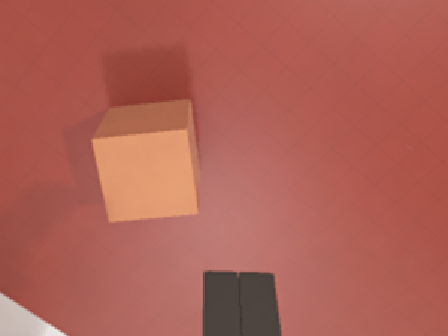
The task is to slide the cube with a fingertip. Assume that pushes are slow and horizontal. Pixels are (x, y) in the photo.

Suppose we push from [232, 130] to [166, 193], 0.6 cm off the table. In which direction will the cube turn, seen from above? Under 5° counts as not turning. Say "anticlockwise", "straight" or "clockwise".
clockwise
